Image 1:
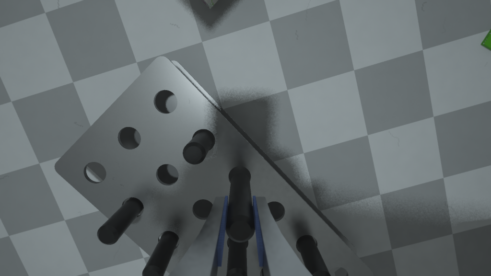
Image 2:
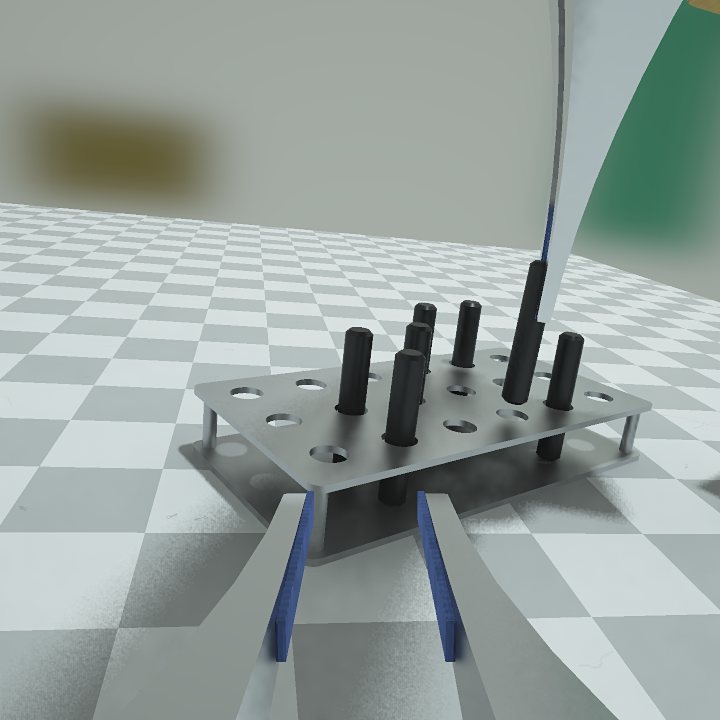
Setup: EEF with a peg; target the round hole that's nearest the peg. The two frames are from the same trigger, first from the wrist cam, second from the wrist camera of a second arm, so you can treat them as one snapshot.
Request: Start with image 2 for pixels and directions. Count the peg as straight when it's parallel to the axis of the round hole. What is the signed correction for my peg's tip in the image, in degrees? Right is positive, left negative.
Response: 2.1°
